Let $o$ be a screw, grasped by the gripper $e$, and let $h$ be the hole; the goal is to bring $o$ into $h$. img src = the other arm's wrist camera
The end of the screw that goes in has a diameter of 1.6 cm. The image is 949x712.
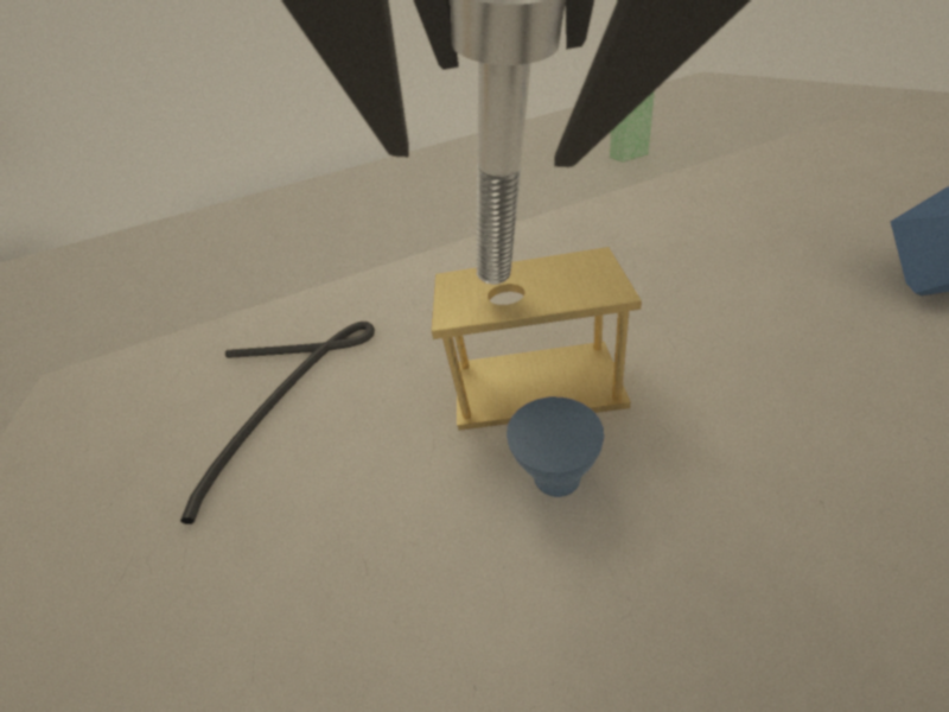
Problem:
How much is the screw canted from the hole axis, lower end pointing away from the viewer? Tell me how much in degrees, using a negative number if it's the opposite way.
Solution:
14.8
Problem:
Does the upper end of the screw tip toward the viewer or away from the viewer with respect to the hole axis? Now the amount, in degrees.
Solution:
14.8° toward
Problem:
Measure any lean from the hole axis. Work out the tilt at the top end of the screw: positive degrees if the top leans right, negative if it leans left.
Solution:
+8.4°
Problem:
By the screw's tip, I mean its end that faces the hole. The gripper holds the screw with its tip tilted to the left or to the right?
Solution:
The tip is tilted to the left.
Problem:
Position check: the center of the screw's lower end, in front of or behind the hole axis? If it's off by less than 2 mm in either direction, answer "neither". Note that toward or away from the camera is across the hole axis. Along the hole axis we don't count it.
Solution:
neither
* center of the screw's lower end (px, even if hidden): (493, 273)
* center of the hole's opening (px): (506, 293)
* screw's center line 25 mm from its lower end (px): (496, 227)
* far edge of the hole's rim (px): (504, 284)
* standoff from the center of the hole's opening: 11.2 mm
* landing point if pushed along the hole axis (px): (496, 294)
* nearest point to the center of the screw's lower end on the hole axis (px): (503, 272)
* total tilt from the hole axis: 16.9°
